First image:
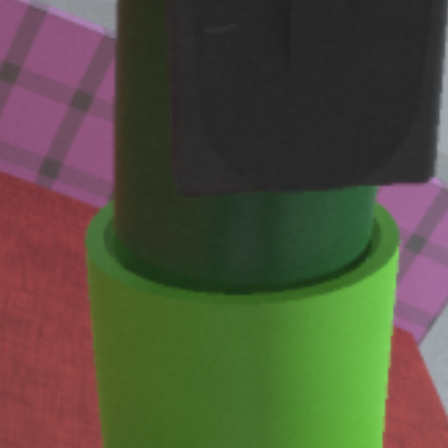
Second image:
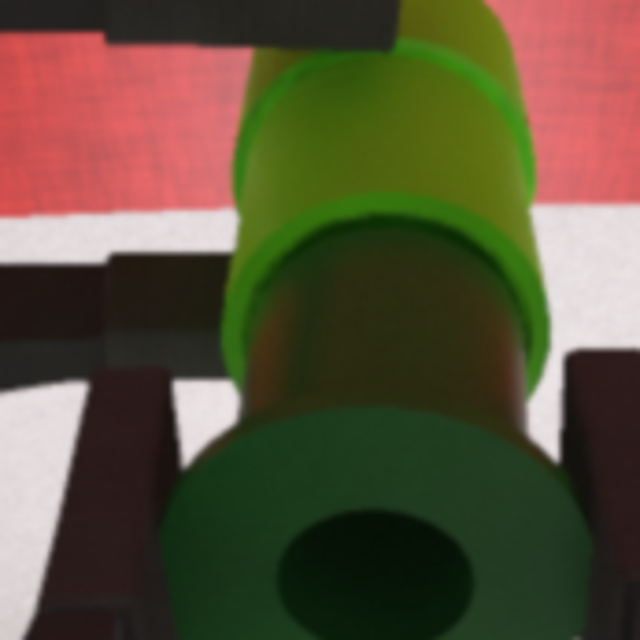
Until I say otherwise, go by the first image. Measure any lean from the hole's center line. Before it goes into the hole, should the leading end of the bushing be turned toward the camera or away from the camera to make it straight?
toward
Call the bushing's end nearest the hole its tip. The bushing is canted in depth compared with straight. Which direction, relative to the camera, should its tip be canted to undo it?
Toward the camera
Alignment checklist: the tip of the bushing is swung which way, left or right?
left
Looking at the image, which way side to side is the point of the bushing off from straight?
Left
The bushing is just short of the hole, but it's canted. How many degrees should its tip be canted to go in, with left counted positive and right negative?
-3°
